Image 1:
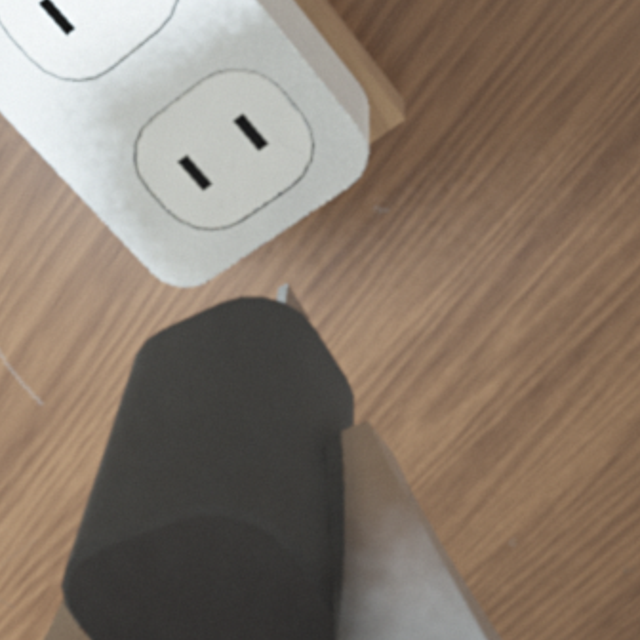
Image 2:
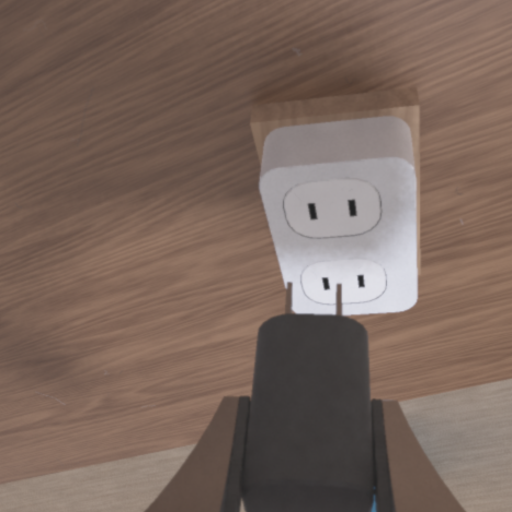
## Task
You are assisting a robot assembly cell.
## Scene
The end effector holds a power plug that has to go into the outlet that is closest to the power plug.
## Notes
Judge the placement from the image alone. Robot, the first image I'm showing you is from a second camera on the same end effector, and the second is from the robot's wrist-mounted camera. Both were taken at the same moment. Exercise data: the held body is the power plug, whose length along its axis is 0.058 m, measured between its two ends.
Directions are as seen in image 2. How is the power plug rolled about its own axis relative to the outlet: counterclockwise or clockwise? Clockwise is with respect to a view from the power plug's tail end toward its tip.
Clockwise
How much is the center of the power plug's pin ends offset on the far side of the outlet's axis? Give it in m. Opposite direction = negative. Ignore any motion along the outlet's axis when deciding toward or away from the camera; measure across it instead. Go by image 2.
-0.0108
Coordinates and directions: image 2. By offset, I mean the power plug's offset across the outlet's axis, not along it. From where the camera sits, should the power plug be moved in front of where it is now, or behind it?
behind
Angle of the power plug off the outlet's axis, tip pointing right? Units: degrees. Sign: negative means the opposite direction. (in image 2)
0
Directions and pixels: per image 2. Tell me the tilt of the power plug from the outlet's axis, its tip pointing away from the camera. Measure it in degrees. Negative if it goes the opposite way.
0
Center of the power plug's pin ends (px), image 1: (255, 318)
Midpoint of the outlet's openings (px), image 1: (222, 153)
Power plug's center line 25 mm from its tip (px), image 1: (237, 422)
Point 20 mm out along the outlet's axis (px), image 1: (208, 204)
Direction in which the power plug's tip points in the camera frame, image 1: [0.11, -0.51, 0.85]
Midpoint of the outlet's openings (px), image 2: (332, 209)
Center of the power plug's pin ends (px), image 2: (314, 289)
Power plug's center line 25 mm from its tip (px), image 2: (311, 370)
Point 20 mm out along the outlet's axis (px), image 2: (331, 255)
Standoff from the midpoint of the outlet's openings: 0.0426 m
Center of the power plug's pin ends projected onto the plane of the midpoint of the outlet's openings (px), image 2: (318, 183)
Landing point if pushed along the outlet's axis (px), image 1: (276, 190)
